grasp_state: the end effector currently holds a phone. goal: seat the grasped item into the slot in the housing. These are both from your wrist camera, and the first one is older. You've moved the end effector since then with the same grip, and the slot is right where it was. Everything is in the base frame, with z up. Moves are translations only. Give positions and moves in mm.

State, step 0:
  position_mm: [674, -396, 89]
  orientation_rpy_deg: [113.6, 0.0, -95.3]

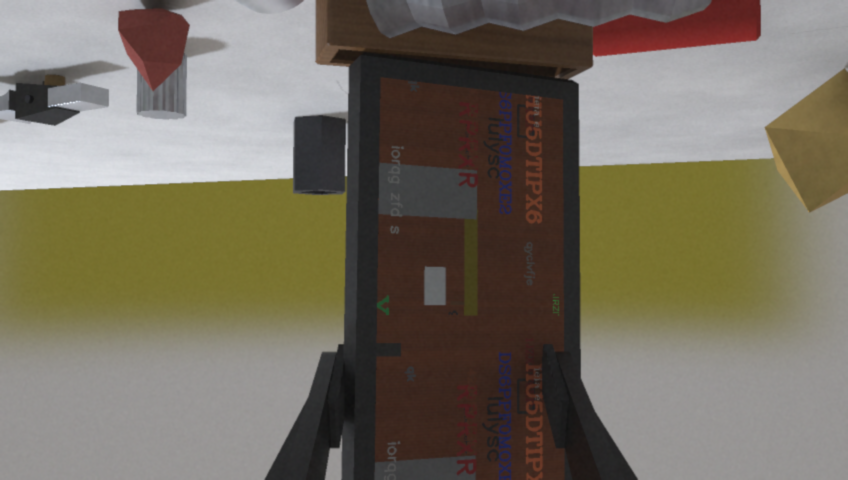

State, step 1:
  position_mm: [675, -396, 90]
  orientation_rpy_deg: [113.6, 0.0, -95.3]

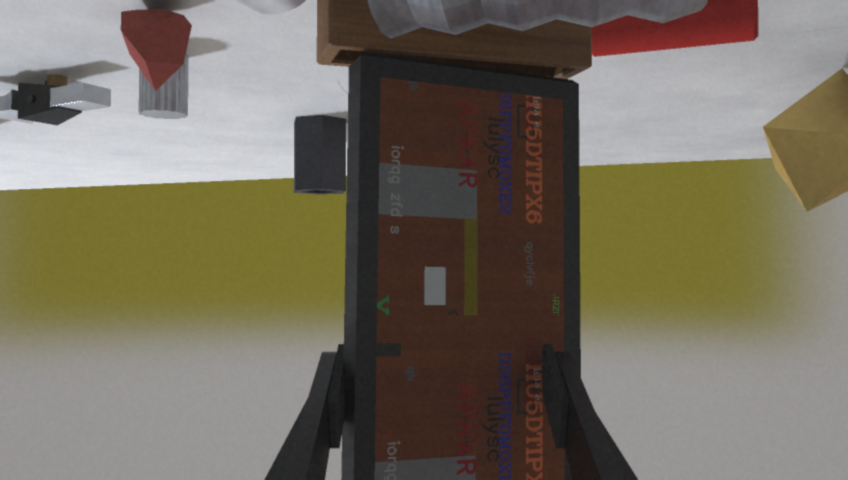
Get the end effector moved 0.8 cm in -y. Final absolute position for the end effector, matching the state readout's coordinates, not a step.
[675, -404, 90]
